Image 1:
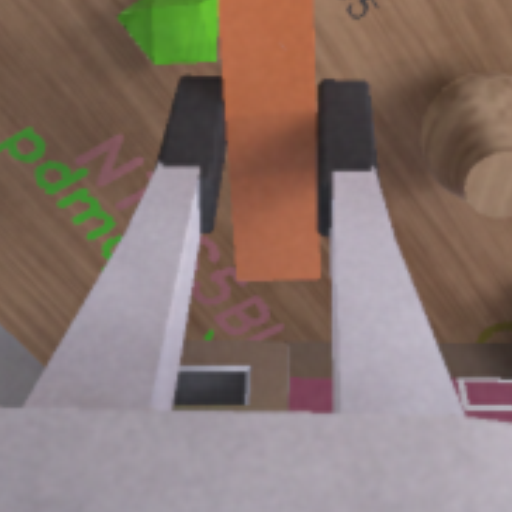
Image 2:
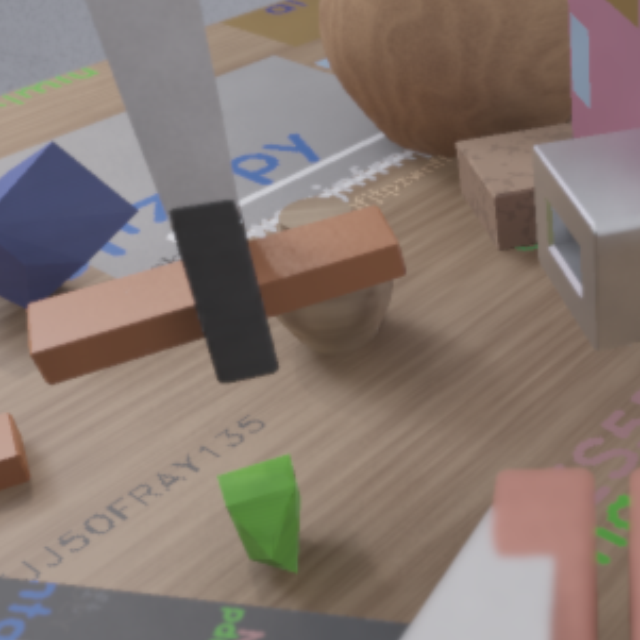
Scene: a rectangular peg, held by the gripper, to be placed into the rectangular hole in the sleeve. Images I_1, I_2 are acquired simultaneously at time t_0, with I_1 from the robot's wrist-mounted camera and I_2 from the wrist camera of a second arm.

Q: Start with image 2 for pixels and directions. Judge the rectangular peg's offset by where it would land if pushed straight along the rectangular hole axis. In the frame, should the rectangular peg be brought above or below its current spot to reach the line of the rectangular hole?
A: Below
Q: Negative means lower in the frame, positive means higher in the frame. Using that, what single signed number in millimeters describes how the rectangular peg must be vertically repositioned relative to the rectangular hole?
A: -6 mm
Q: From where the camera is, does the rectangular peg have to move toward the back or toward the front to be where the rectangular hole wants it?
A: front
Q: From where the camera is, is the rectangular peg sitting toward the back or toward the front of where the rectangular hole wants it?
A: back
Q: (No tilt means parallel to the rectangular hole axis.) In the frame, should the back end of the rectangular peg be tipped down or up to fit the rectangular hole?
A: up
